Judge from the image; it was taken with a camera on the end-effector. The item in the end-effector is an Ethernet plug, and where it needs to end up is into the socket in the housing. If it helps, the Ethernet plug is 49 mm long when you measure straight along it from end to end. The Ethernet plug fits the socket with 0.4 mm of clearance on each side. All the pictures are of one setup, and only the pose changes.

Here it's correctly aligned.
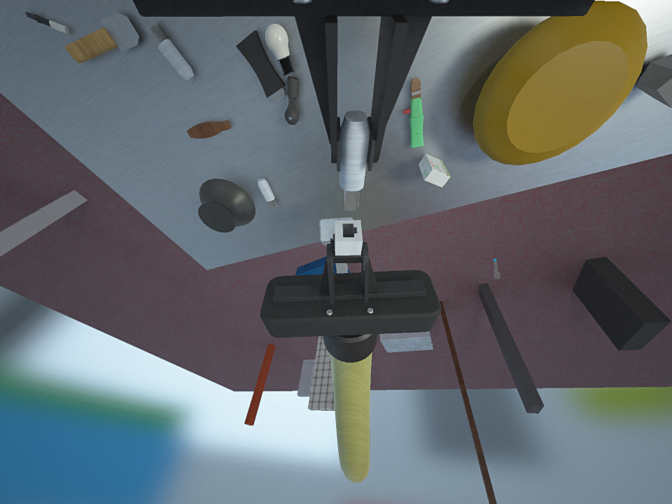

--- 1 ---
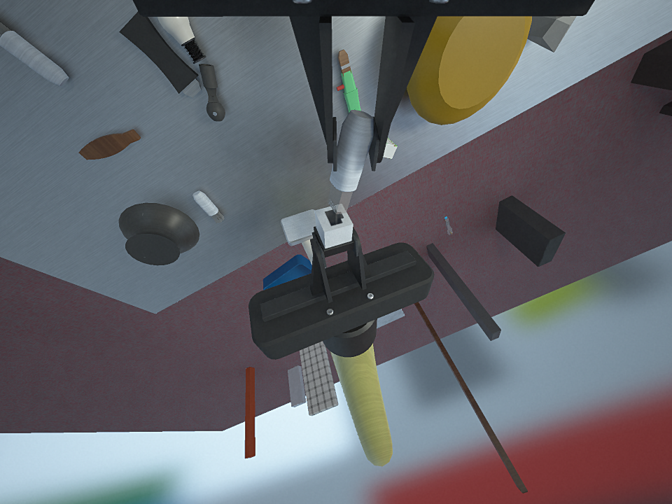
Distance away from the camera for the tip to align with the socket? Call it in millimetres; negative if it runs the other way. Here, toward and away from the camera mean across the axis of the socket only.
0.1
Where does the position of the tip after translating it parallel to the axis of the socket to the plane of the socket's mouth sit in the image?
(336, 217)

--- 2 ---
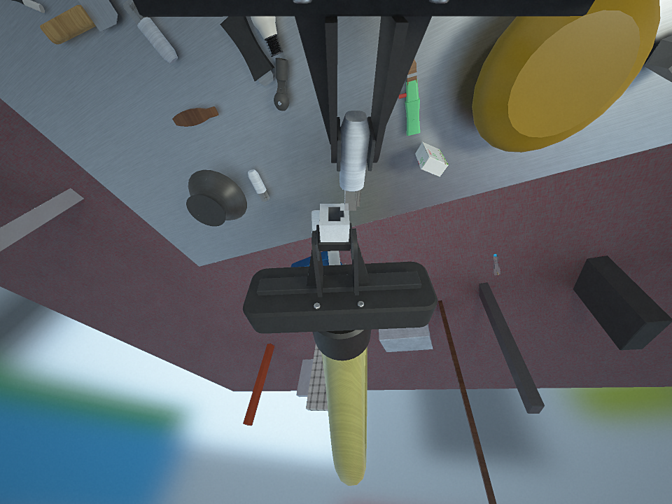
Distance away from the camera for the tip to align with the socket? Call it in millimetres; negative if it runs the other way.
-1.6
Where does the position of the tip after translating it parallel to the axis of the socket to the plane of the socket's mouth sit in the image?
(349, 212)

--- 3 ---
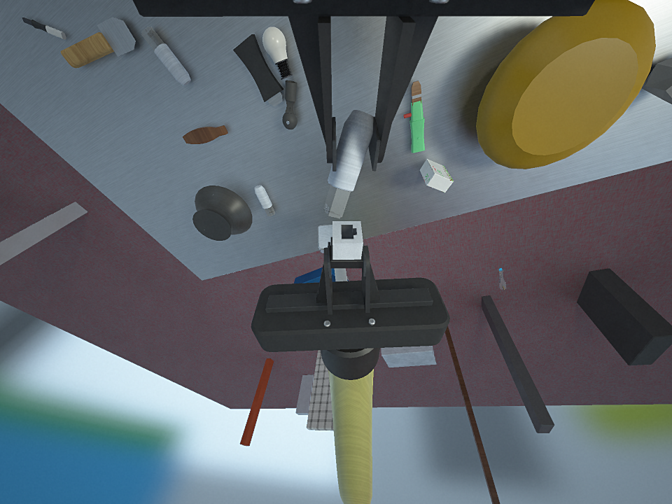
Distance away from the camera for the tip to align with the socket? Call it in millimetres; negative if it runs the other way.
4.9
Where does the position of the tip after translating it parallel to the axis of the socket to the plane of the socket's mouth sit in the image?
(331, 237)

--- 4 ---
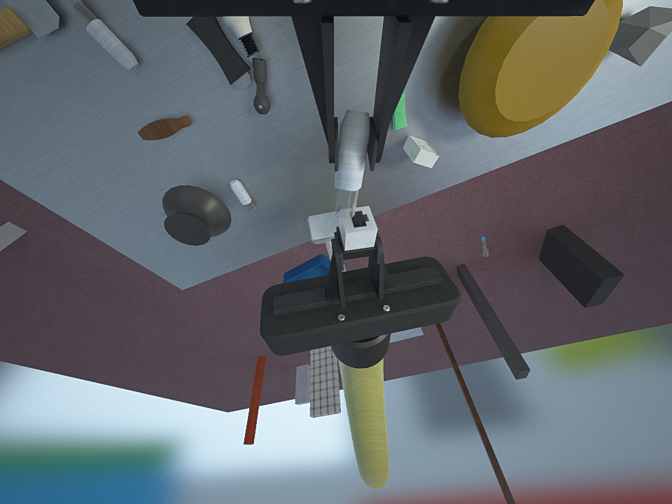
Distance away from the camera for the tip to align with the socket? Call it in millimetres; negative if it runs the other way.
1.8
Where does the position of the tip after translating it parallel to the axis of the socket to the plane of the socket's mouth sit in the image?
(343, 220)

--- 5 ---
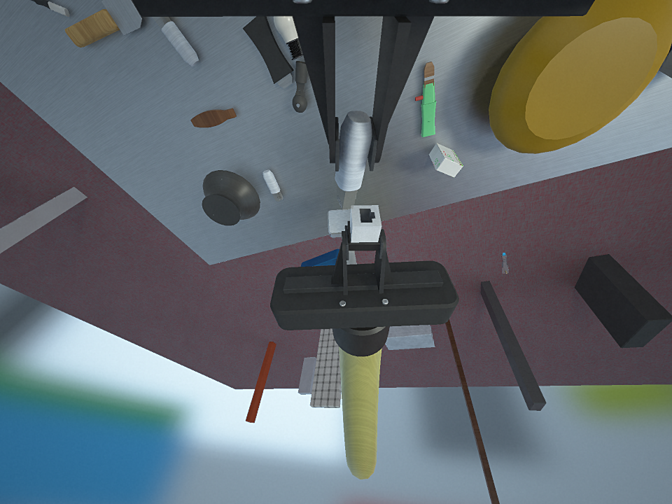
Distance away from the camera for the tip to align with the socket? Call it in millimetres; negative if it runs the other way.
3.5
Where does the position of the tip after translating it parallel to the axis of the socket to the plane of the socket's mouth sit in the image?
(343, 217)

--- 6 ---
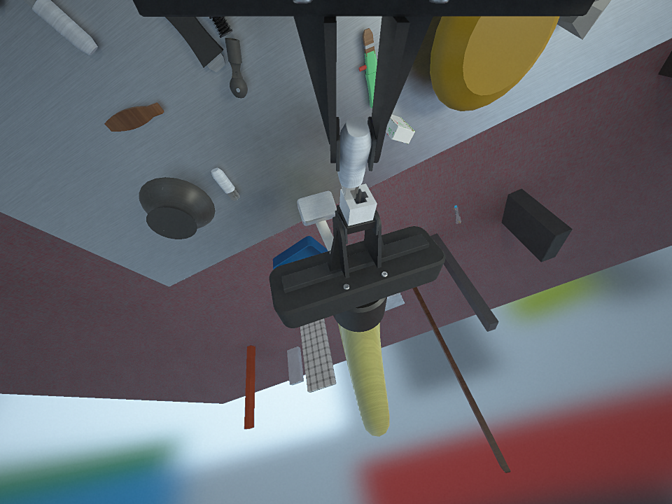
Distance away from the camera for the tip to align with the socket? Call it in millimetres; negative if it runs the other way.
3.4
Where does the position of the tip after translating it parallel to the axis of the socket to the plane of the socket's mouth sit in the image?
(347, 198)
